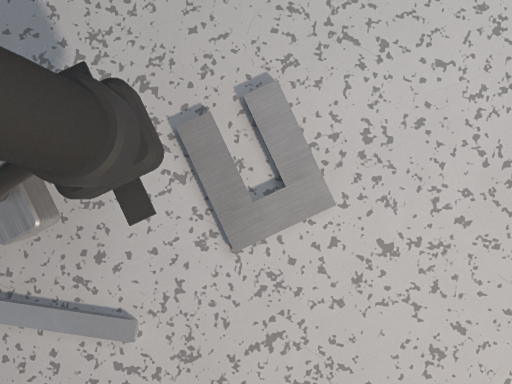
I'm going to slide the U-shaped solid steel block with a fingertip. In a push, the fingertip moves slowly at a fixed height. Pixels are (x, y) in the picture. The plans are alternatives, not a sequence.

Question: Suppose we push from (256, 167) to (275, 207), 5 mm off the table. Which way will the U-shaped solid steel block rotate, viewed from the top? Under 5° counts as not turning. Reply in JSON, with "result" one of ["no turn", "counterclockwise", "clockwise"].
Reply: {"result": "no turn"}

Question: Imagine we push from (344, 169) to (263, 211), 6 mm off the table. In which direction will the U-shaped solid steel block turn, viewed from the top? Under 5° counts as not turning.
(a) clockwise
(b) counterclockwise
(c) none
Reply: a

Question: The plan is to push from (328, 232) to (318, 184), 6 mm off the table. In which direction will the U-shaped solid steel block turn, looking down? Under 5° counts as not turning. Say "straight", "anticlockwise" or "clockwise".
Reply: anticlockwise

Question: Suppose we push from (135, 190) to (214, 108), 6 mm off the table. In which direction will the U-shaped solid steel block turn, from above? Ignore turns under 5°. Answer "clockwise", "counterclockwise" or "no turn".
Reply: clockwise

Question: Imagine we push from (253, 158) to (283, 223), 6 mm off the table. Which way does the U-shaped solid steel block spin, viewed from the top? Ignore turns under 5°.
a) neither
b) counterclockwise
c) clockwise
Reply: a

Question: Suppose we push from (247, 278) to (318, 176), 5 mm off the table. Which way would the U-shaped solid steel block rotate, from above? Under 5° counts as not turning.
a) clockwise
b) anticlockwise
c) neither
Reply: b

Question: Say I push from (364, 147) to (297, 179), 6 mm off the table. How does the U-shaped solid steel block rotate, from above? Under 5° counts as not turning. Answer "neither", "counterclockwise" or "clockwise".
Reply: clockwise

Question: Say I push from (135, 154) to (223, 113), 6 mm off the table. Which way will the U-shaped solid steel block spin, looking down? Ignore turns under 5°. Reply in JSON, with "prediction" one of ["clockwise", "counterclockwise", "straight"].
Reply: {"prediction": "clockwise"}

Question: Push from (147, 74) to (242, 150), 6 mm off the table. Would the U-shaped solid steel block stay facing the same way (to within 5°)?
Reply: Yes

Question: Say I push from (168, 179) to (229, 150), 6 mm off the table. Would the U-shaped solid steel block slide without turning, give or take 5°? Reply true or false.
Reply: false

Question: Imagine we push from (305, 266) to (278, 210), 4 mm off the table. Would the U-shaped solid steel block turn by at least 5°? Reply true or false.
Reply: false

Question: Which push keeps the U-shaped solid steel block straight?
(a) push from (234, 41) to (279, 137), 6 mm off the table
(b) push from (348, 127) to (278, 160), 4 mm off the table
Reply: (b)
